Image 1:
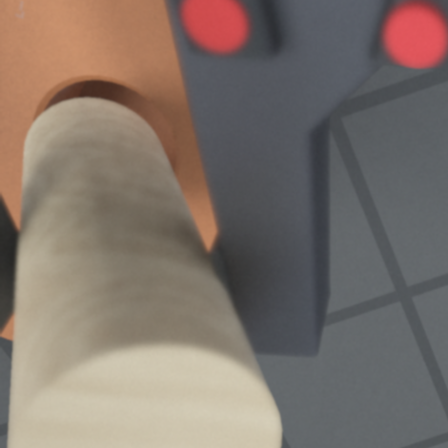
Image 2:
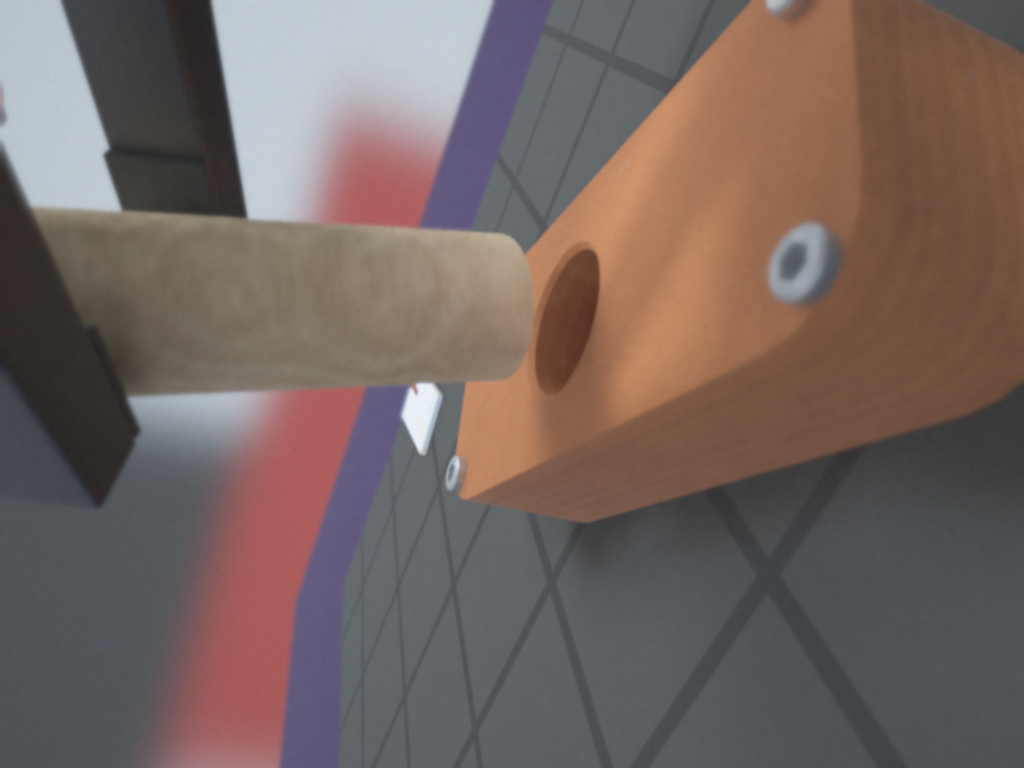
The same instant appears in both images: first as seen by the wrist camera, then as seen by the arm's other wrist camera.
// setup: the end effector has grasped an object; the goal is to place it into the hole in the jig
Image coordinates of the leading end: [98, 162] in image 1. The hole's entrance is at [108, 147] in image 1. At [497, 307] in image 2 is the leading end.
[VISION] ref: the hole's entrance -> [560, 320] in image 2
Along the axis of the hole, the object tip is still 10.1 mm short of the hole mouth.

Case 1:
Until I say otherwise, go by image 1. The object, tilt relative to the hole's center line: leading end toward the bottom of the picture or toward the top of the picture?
Up
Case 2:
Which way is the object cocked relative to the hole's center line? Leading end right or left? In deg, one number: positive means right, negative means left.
-18
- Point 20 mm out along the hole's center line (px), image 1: [70, 179]
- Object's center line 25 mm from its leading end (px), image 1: [108, 216]
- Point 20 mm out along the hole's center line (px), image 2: [431, 283]
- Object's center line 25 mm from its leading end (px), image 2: [322, 306]
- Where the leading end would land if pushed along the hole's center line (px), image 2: [561, 326]
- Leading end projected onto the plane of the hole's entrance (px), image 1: [115, 147]
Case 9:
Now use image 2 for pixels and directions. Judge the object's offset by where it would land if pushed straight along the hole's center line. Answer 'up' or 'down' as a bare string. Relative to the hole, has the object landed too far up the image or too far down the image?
down
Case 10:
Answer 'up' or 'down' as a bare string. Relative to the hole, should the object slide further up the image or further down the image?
up
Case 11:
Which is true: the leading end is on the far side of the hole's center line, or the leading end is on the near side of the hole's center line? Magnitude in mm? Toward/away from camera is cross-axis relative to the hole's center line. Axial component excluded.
0.9 mm to the near side
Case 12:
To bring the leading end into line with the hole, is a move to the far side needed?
Yes
